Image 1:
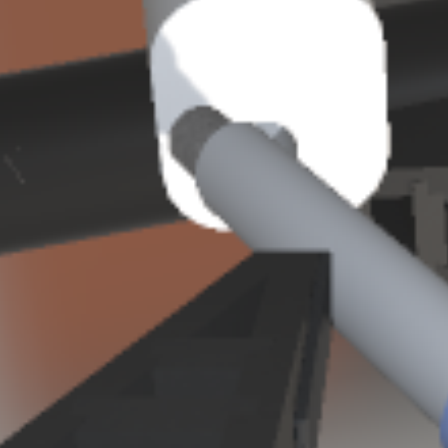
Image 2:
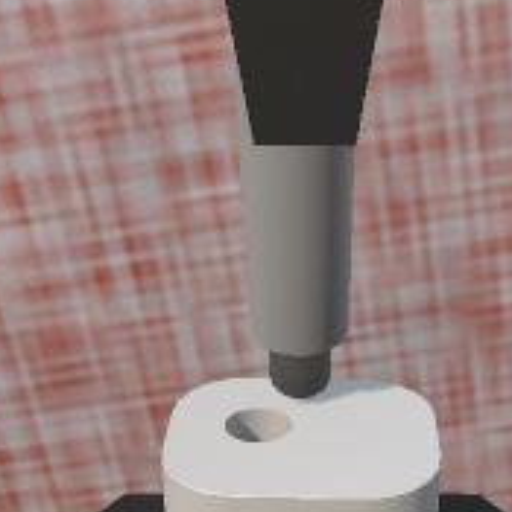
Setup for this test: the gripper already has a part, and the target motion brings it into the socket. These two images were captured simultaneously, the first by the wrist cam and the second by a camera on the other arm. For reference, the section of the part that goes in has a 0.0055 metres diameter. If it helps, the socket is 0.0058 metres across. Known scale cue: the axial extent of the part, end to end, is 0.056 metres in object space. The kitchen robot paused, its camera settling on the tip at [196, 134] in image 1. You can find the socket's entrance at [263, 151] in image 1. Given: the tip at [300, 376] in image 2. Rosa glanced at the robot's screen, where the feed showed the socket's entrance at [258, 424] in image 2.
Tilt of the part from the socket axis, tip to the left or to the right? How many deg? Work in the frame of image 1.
left, 22.2 deg
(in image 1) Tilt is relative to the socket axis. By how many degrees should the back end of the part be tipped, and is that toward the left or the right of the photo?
22.2°, toward the left.
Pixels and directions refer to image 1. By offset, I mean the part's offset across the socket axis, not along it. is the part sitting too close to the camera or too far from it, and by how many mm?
too close to the camera, 3.8 mm
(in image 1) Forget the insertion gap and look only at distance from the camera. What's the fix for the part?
Move it away from the camera.
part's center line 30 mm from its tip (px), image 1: [391, 307]
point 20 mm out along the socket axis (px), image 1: [292, 282]
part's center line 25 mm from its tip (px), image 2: [296, 160]
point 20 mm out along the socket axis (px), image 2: [254, 205]
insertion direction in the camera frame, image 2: [0.01, 0.90, 0.43]
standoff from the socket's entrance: 1.9 mm
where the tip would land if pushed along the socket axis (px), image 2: [300, 394]
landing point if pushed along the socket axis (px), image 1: [195, 124]
